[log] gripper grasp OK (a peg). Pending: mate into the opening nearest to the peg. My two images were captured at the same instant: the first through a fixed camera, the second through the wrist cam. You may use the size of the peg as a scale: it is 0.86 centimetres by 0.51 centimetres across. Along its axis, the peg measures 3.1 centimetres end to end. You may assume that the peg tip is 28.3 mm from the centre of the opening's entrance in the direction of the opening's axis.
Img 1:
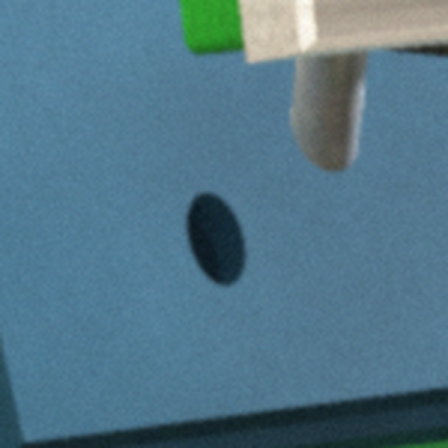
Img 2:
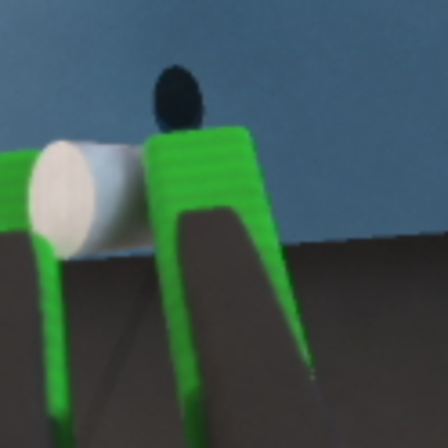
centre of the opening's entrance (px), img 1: (216, 239)
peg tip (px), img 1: (324, 130)
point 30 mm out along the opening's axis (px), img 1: (351, 115)
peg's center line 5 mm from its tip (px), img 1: (328, 92)
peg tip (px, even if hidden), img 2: (167, 195)
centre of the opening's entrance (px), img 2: (178, 106)
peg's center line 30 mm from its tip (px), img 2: (64, 199)
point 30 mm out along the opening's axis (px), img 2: (187, 195)
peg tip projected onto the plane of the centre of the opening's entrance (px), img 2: (161, 111)
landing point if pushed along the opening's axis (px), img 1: (199, 246)
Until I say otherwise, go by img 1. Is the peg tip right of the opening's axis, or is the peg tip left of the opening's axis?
left
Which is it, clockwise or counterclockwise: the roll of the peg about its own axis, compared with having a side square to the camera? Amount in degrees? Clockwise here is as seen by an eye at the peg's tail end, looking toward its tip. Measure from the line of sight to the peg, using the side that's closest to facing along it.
counterclockwise, 19 deg
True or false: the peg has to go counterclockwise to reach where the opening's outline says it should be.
True.
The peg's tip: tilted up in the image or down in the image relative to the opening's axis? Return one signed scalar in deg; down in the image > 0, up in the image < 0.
15
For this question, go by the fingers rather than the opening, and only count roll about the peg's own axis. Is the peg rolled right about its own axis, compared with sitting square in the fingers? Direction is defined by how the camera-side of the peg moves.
no
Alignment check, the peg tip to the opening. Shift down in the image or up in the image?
up
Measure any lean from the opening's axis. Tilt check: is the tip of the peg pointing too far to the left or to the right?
right
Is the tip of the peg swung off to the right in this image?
Yes.
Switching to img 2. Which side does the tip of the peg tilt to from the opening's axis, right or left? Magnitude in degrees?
right, 15 deg
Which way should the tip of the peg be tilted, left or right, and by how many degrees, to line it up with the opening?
Left, 15 degrees
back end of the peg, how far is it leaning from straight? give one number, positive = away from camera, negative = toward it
-19°
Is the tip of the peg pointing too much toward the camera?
No
